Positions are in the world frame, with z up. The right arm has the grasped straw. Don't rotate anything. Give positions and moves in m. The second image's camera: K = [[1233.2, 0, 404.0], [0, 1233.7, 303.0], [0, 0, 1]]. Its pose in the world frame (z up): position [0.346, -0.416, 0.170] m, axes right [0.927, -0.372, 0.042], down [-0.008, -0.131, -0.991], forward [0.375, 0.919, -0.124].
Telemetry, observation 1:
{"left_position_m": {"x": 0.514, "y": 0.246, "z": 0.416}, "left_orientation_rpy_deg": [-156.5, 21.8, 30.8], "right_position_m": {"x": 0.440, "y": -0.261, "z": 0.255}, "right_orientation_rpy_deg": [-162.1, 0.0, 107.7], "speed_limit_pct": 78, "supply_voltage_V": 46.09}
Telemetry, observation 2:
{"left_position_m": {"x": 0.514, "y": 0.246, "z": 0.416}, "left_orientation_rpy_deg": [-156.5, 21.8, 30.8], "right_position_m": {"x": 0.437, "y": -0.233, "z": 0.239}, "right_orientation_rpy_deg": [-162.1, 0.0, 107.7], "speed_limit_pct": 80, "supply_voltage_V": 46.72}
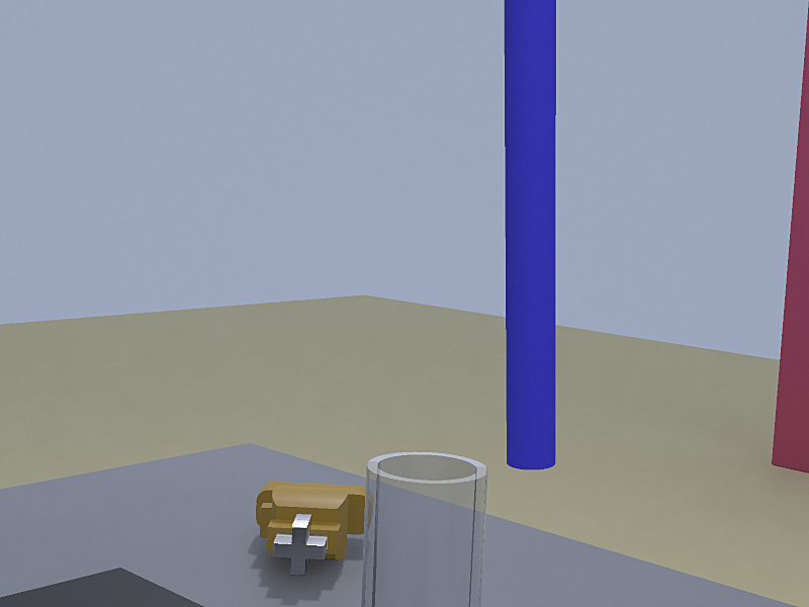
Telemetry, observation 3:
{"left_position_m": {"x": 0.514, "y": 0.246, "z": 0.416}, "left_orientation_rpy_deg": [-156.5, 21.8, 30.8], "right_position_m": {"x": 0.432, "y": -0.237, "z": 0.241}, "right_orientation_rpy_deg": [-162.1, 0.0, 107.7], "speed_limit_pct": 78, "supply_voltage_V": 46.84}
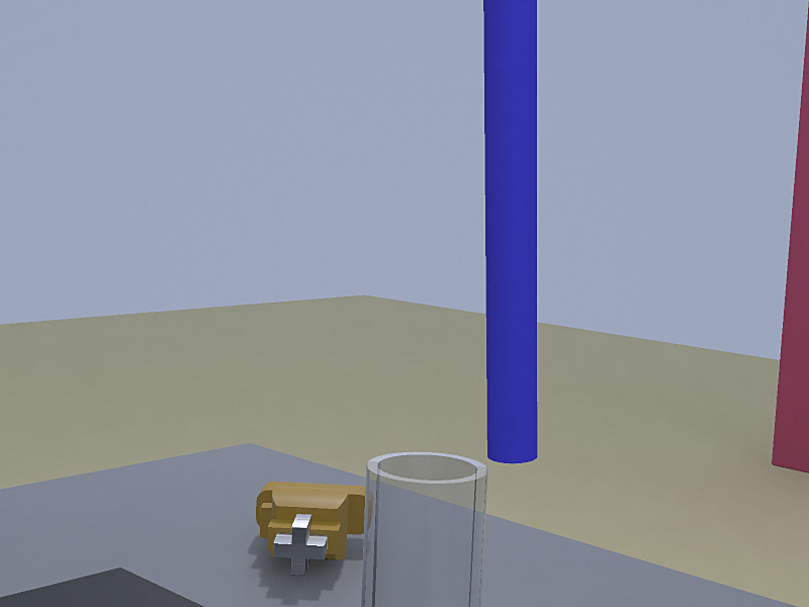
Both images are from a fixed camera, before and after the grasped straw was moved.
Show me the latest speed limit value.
78%
